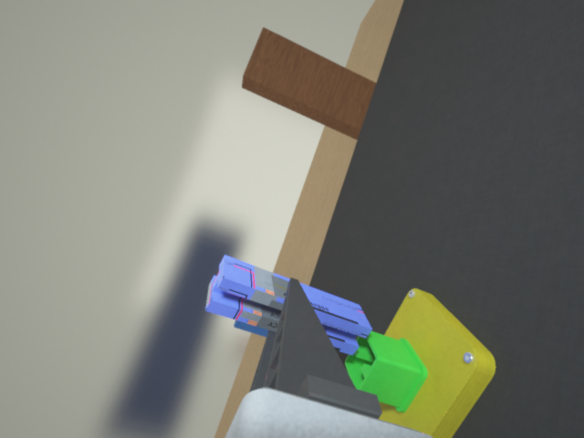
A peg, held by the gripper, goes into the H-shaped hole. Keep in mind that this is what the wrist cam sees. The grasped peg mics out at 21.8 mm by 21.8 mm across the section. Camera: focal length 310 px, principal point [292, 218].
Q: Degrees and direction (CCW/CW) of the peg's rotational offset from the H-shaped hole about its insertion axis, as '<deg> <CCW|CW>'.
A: 6 CW

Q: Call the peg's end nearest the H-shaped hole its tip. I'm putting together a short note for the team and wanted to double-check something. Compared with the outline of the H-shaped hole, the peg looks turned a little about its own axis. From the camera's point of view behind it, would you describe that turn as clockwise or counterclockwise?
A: Clockwise

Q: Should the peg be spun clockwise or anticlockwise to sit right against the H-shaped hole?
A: anticlockwise

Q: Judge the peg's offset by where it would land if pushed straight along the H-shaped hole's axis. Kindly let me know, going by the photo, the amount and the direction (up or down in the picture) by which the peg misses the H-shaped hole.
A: Up, 16.7 mm

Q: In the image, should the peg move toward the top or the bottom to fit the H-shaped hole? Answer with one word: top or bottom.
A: bottom

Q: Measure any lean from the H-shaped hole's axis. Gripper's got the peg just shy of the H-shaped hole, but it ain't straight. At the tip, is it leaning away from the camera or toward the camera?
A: Away

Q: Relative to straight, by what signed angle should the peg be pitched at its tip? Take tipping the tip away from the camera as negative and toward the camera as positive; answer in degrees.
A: +9°

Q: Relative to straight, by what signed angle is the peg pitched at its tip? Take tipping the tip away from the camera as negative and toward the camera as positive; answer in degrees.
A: -9°
